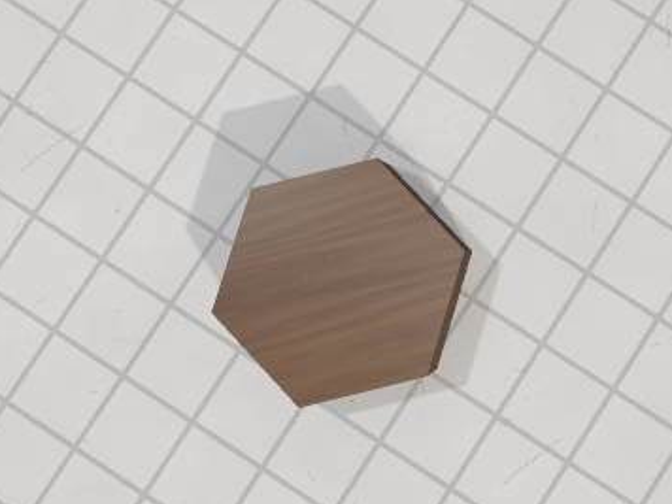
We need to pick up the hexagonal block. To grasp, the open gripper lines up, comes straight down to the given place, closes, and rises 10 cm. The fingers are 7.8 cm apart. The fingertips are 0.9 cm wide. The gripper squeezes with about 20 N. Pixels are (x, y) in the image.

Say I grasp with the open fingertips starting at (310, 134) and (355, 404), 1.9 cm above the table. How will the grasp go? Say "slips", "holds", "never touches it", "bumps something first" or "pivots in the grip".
never touches it
